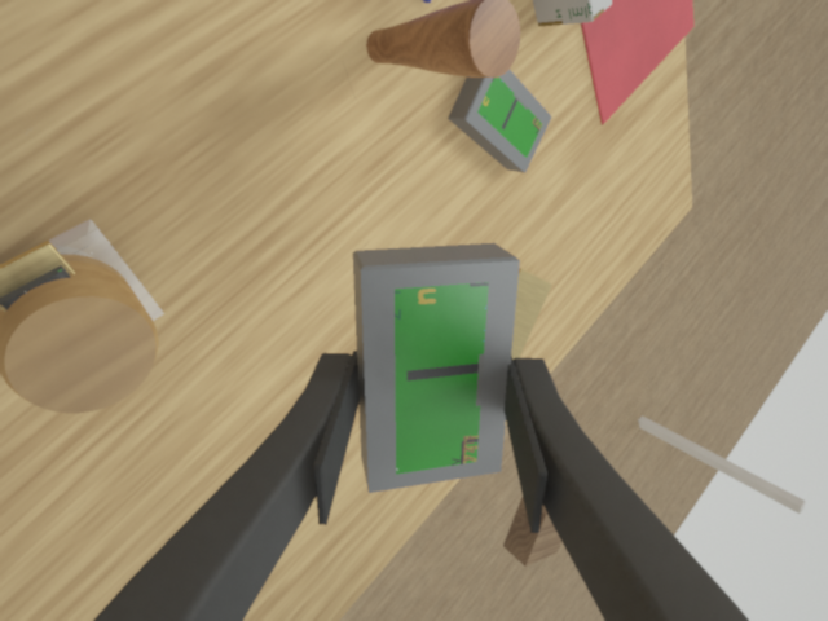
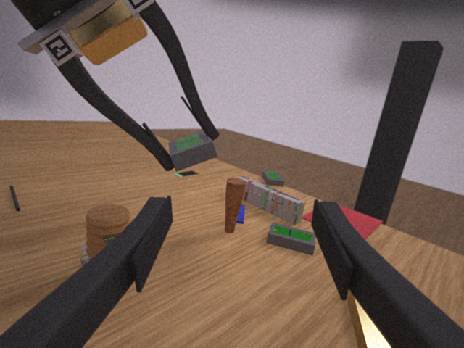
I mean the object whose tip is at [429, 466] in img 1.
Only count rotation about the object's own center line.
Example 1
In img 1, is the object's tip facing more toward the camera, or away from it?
away
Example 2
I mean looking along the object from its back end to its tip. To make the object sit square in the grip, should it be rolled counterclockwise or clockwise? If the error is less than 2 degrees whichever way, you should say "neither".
clockwise
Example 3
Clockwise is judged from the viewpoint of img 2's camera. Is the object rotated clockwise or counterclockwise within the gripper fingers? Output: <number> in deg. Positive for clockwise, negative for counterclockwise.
16
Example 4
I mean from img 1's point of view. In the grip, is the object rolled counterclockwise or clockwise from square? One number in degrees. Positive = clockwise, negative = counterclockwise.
-16
